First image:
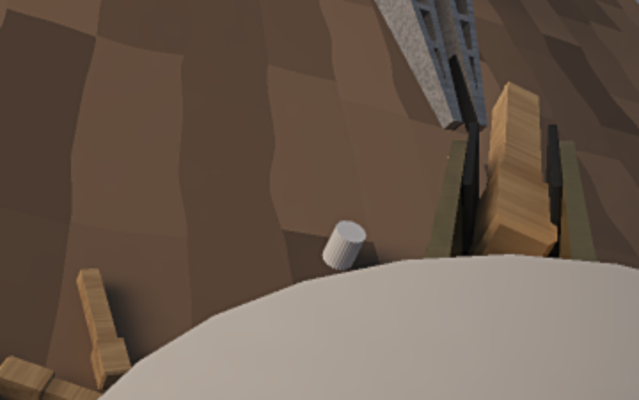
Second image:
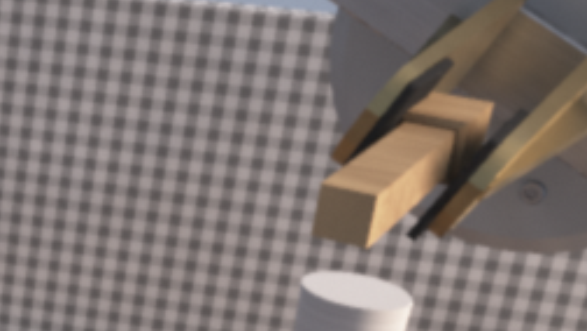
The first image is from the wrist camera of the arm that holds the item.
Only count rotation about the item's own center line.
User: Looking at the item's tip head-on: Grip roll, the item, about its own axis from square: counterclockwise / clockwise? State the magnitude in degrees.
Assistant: Counterclockwise, 26 degrees
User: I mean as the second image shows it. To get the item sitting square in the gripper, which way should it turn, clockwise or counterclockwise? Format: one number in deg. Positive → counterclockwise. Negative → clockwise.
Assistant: -26
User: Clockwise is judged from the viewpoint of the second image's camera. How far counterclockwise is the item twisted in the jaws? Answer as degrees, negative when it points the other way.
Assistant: 26
